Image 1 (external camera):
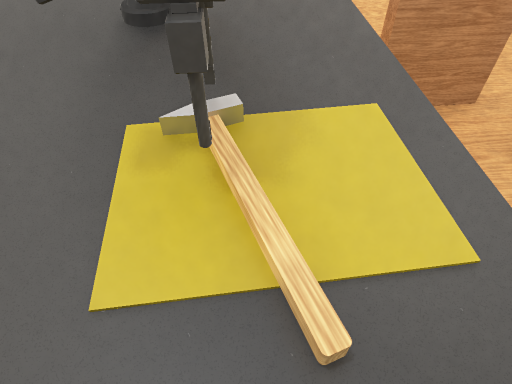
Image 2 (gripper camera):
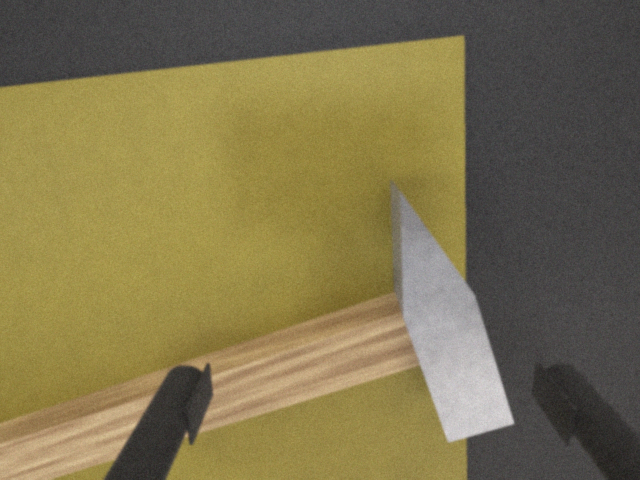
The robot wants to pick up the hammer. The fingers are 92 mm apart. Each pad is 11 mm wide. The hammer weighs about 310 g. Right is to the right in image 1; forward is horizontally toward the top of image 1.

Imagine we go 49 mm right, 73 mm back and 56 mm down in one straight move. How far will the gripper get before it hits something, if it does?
About 24 mm
